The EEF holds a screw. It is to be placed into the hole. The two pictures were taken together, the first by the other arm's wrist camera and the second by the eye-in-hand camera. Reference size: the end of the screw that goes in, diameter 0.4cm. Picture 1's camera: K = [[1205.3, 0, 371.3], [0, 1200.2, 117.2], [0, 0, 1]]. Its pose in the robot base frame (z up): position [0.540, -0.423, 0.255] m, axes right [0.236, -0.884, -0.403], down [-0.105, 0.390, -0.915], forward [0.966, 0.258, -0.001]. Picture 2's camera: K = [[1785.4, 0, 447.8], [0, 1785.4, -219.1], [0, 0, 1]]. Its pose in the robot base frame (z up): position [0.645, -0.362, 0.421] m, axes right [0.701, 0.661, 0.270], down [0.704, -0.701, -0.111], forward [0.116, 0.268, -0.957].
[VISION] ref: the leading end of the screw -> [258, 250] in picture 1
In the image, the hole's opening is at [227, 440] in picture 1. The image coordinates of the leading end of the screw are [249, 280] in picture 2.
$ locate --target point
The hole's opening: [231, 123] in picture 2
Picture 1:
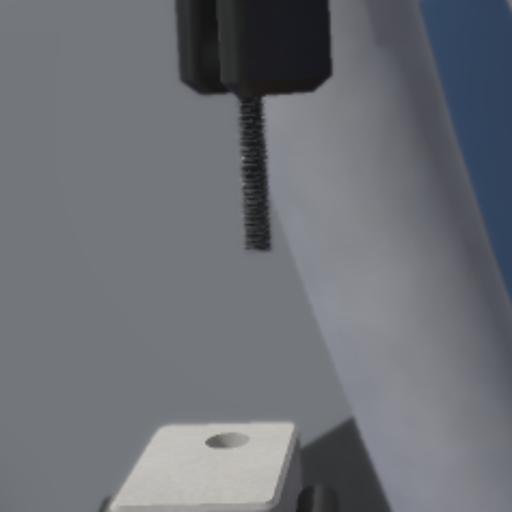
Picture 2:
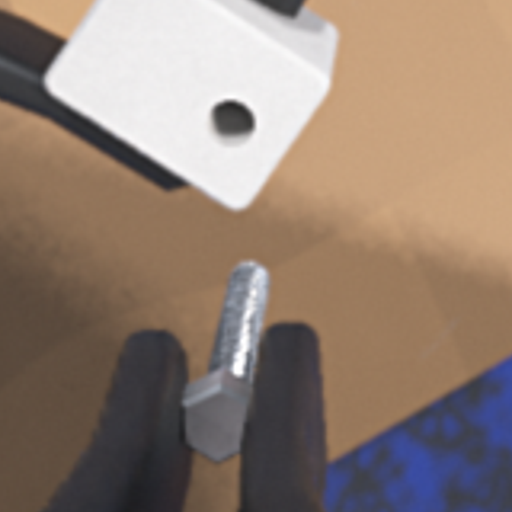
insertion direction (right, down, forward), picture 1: [0.04, 0.99, 0.10]
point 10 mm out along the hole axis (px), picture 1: [223, 363]
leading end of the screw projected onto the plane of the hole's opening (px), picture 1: [266, 418]
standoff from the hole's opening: 22 mm
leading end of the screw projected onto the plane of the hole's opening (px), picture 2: [271, 190]
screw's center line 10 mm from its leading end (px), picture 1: [254, 174]
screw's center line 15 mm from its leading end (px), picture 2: [233, 355]
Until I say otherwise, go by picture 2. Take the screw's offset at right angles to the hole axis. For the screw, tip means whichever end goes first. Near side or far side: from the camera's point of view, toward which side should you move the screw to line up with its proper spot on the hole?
Near side
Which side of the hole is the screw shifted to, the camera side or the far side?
The far side, 6 mm.
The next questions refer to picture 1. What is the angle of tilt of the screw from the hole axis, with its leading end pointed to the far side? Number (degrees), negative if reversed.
-1
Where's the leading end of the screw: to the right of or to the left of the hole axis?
right
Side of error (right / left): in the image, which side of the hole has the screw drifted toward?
Right
